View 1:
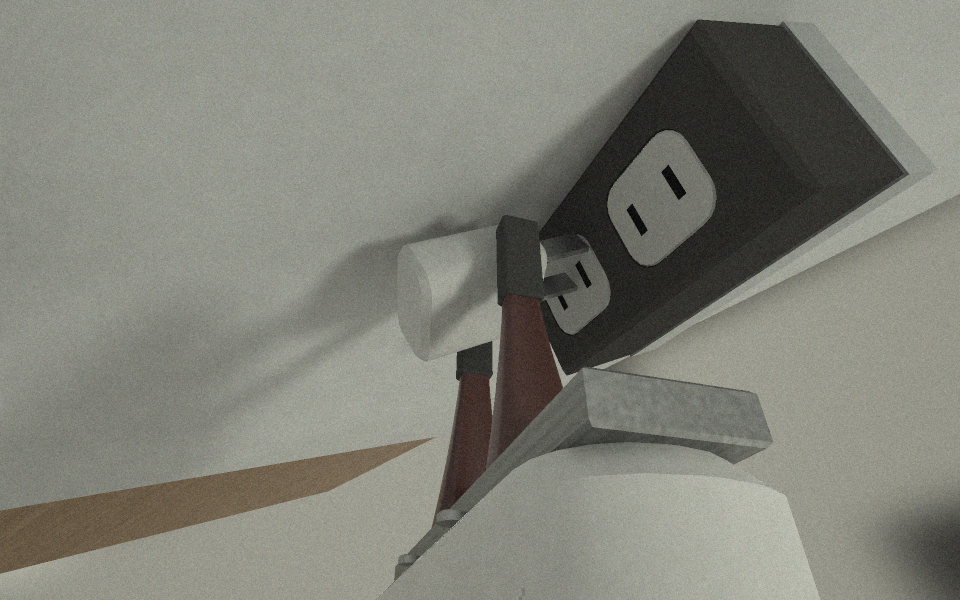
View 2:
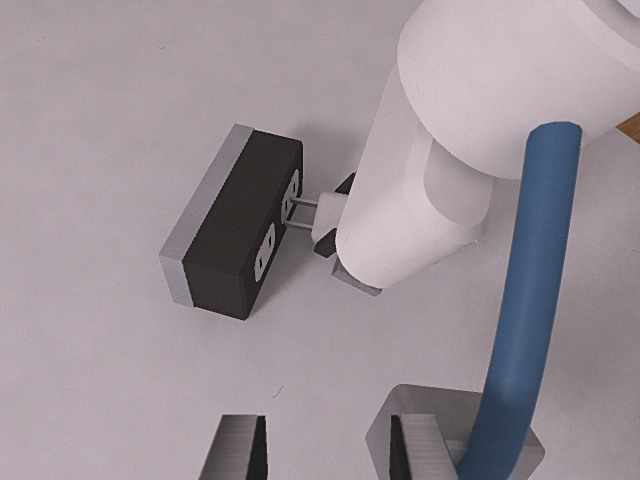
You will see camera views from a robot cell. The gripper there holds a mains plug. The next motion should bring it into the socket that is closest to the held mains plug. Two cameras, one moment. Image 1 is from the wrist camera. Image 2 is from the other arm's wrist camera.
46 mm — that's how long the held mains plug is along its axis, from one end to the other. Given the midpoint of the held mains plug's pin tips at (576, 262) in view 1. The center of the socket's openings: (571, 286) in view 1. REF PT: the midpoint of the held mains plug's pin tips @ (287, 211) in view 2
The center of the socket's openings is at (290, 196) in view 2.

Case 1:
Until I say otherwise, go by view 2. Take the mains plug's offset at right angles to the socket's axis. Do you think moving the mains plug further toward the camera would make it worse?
Yes
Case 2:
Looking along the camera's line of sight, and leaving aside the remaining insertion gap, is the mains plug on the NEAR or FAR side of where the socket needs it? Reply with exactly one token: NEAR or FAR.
NEAR
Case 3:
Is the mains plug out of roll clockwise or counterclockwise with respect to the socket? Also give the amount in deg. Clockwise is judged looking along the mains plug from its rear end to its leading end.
23 degrees counterclockwise
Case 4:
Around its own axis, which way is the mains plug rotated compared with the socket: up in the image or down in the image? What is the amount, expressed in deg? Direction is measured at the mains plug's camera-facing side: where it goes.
23 degrees down
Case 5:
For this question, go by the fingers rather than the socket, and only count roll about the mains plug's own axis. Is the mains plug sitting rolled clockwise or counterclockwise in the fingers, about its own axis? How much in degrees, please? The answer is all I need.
16 degrees counterclockwise
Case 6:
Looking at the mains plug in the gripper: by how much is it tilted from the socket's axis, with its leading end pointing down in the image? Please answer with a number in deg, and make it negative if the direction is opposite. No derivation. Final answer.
+4
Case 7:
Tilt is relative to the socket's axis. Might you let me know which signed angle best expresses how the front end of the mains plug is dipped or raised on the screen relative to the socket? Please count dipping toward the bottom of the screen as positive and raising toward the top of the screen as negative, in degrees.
+4°
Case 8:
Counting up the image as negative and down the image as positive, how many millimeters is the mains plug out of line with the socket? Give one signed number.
+7.6 mm
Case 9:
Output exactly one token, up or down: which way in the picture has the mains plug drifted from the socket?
down
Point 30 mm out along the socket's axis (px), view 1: (473, 309)
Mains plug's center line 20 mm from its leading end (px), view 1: (510, 279)
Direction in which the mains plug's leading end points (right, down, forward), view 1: [0.88, -0.24, 0.42]
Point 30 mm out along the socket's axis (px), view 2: (347, 211)
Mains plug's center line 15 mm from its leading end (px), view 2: (315, 216)
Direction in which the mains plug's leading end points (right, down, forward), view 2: [-0.97, -0.19, 0.13]
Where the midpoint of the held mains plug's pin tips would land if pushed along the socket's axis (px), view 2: (286, 211)
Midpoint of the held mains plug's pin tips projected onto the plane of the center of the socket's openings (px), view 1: (578, 261)
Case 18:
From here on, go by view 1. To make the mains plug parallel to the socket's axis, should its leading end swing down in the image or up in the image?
Down
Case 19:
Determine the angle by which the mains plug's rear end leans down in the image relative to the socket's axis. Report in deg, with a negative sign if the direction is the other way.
+3
